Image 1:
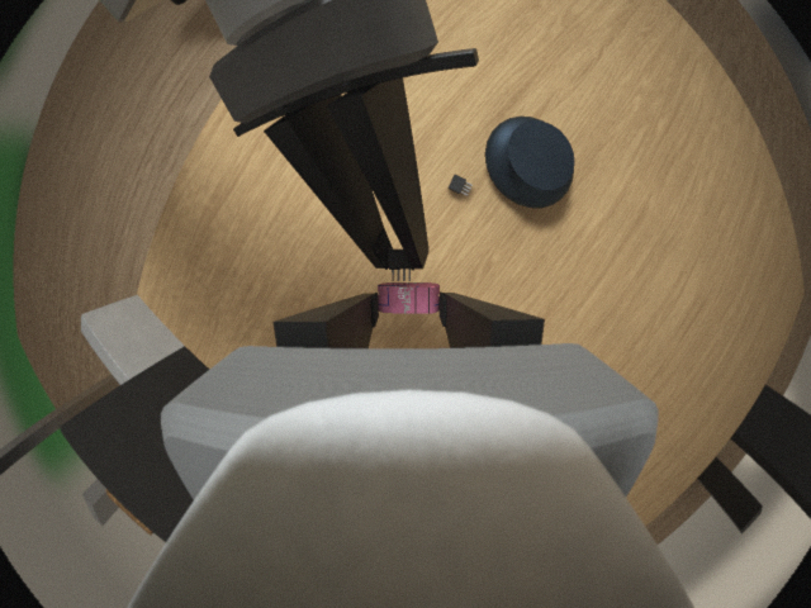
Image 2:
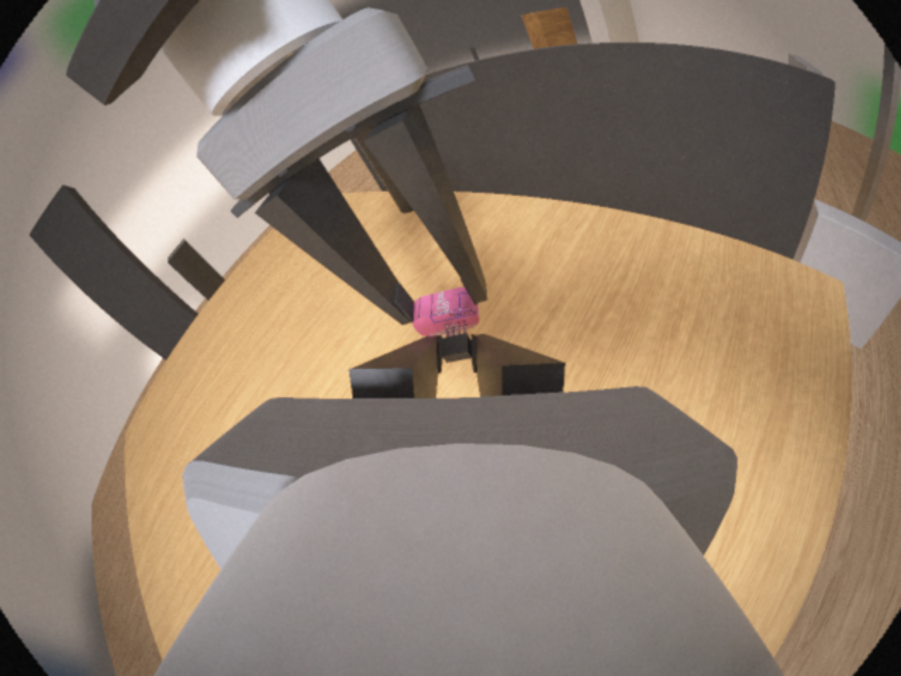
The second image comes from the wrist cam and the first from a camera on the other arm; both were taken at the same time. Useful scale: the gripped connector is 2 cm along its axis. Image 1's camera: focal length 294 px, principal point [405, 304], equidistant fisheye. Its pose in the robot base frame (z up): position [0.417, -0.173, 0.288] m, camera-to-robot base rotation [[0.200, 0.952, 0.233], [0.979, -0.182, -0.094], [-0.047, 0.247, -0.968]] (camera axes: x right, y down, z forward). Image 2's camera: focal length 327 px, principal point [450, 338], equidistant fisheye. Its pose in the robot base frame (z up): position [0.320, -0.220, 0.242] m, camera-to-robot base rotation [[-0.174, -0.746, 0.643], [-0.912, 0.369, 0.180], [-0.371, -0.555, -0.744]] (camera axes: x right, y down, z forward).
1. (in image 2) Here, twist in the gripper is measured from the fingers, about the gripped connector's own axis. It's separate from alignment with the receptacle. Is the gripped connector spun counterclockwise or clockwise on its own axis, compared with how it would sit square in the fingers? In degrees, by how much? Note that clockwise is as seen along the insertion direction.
Unclear from this view: somewhere between 6° counterclockwise and 34° counterclockwise. A closer look or another angle would help.
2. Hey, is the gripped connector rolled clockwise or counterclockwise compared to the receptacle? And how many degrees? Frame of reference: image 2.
Hard to tell from this view: somewhere between 17° clockwise and 11° counterclockwise. I'd look again from closer, or from another side.
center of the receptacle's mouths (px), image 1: [401, 283]
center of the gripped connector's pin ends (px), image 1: [401, 280]
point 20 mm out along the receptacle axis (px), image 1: [400, 252]
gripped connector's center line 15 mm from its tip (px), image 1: [401, 257]
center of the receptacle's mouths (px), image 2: [456, 325]
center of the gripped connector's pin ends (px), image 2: [456, 327]
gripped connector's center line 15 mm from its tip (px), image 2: [456, 349]
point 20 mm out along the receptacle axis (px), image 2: [457, 354]
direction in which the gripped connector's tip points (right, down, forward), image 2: [-0.01, -0.82, 0.57]
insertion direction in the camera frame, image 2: [-0.01, -0.82, 0.57]
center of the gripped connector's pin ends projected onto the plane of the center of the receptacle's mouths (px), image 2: [456, 325]
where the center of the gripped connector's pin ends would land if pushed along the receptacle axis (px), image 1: [401, 283]
